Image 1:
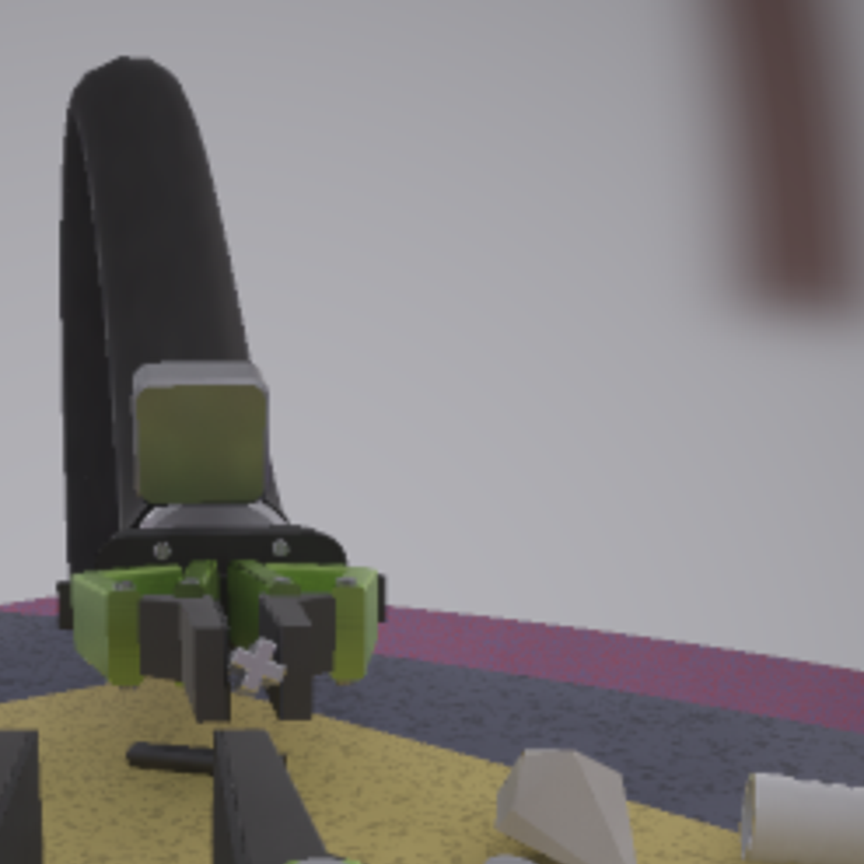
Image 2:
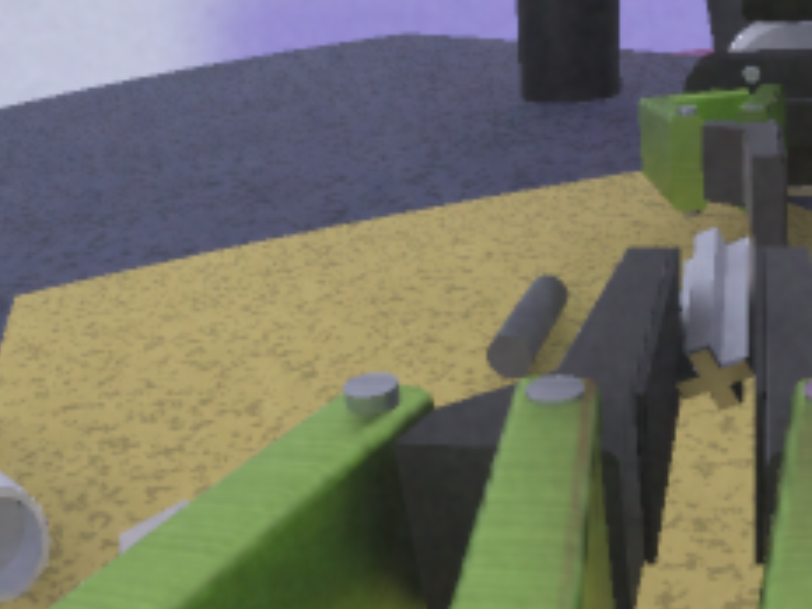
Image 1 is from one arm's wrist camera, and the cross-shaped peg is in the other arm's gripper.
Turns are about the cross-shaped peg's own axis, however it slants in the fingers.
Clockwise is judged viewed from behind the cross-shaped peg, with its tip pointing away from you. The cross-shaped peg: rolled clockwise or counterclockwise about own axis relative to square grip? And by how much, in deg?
counterclockwise, 24.0 deg
